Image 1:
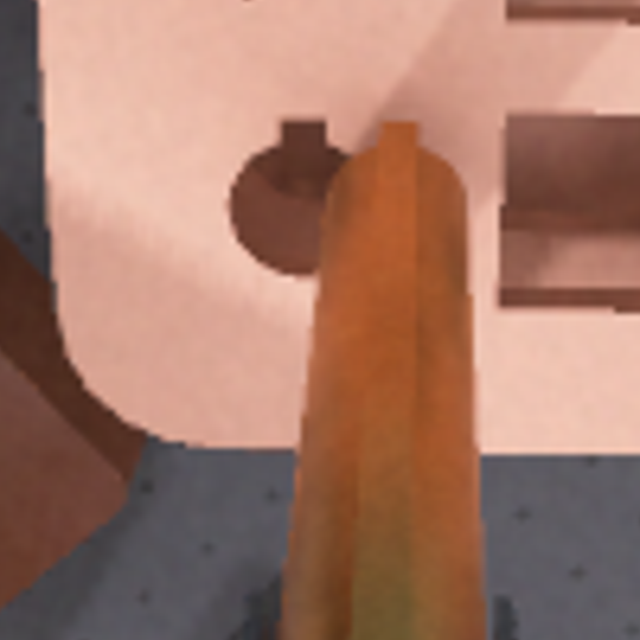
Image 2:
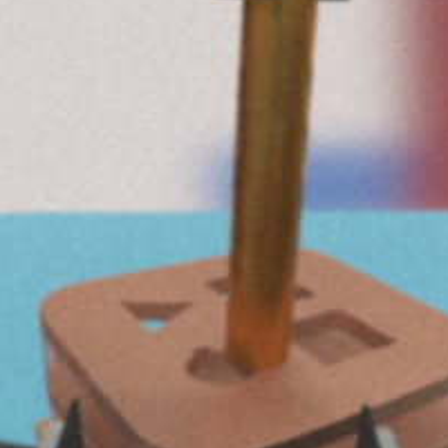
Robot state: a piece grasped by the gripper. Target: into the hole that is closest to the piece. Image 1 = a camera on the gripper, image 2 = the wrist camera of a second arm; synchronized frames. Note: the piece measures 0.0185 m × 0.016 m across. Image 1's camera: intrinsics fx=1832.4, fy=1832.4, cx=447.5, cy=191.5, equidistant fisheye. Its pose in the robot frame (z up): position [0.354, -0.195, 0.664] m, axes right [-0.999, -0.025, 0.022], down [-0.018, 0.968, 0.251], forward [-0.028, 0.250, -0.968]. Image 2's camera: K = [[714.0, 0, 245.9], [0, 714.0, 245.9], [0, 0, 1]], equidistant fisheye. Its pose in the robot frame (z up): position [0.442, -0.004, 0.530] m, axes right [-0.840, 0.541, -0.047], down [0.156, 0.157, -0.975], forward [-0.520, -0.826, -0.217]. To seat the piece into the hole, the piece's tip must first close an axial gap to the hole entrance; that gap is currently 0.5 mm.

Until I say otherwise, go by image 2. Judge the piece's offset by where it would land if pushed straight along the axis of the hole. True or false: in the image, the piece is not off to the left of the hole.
True

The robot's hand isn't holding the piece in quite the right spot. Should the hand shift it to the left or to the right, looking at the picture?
It should shift it to the left.

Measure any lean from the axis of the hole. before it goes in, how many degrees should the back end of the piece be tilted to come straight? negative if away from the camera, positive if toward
-3°

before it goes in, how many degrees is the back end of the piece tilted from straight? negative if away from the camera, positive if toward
+3°

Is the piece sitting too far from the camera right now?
Yes

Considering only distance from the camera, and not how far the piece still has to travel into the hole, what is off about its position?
It is too far from the camera

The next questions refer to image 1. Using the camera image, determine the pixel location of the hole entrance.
(303, 209)

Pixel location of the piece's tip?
(397, 208)

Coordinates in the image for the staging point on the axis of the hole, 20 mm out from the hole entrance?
(292, 288)

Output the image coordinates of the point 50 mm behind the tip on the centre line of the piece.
(388, 461)

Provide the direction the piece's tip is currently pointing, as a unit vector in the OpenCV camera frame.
[-0.01, -0.44, 0.90]

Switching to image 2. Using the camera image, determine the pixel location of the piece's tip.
(256, 353)

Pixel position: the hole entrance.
(221, 367)

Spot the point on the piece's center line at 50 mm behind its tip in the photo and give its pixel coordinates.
(270, 154)

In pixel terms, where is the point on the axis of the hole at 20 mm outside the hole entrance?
(222, 289)

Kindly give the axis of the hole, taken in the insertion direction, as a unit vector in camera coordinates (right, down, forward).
[-0.03, 0.94, 0.34]

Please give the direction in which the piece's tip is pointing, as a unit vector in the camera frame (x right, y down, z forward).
[-0.05, 0.92, 0.38]

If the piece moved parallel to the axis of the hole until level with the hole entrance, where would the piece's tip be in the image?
(256, 355)

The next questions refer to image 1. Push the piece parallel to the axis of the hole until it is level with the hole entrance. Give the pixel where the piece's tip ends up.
(397, 206)

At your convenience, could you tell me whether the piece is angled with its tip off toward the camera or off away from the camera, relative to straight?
Toward

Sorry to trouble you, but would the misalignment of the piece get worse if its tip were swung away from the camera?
No

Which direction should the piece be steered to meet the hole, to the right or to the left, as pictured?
It should be steered to the left.

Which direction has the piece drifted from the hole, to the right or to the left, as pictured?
It has drifted to the right.
